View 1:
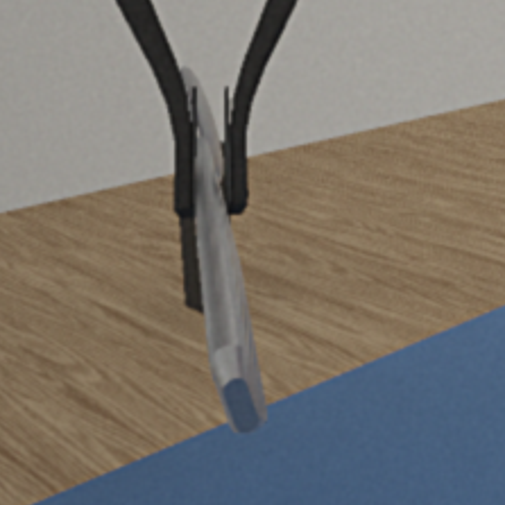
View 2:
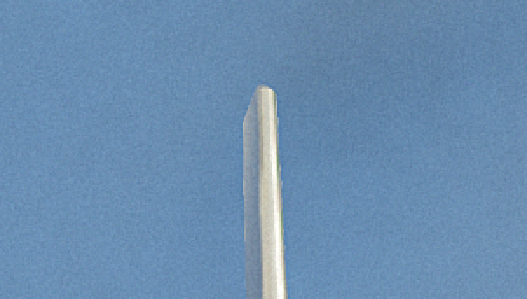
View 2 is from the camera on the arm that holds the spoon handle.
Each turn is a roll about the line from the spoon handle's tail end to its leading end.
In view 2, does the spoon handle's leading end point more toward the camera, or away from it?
away

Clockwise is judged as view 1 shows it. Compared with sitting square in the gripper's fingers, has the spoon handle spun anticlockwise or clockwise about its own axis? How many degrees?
18 degrees anticlockwise

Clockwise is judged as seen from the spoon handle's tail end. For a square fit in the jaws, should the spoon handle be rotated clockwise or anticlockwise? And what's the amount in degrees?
18 degrees anticlockwise
